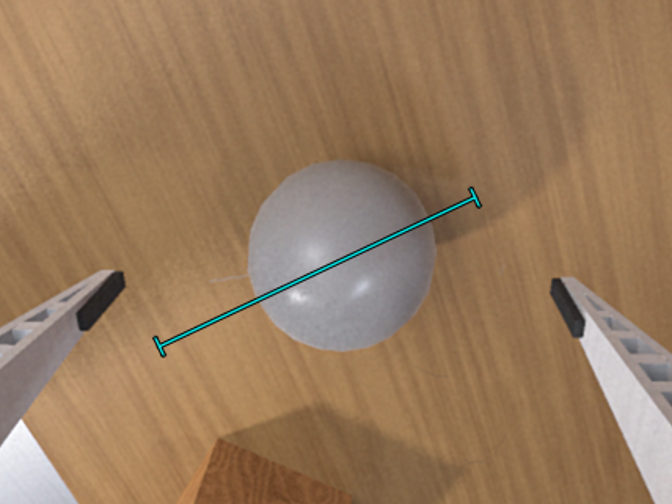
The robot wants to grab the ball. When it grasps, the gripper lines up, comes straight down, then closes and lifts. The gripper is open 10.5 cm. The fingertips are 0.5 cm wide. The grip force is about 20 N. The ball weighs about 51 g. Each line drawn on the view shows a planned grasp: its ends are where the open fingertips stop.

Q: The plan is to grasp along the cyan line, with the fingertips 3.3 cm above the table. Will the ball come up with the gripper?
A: Yes.
